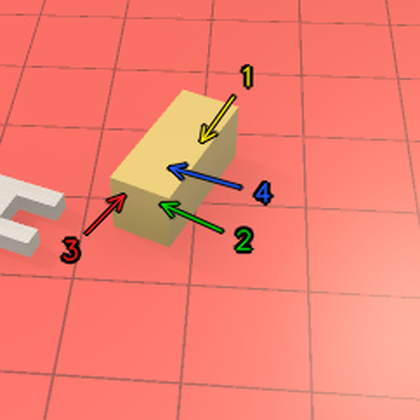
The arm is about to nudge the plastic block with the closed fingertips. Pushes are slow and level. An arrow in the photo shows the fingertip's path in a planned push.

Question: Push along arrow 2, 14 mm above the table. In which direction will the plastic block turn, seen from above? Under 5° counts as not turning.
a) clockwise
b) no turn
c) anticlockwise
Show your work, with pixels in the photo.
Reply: The push goes from (221, 231) to (162, 204).
In the photo, it goes mostly left.
The center of mass is at (176, 166).
The push's line passes below the center of mass.
Pushing left, below the center of mass, turns it clockwise.
Answer: a
